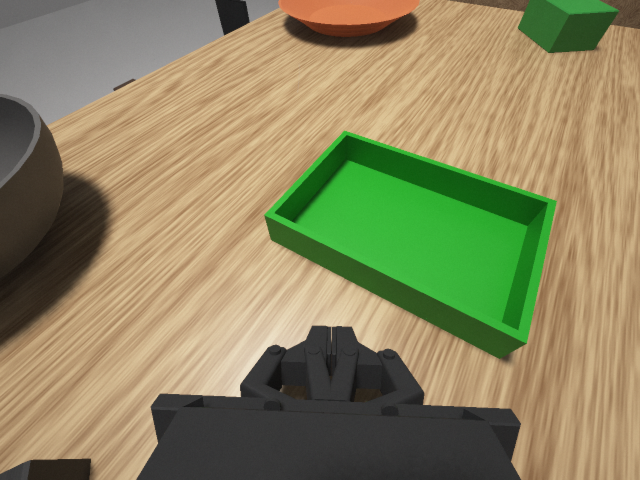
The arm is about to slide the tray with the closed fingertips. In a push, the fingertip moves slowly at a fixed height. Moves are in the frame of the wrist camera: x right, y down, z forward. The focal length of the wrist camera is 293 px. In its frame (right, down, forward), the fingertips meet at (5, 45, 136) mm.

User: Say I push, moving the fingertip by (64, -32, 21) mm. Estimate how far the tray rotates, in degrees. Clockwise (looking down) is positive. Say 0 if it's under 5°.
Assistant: -26

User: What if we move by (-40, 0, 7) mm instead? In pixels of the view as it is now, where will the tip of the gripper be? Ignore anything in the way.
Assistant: (250, 331)
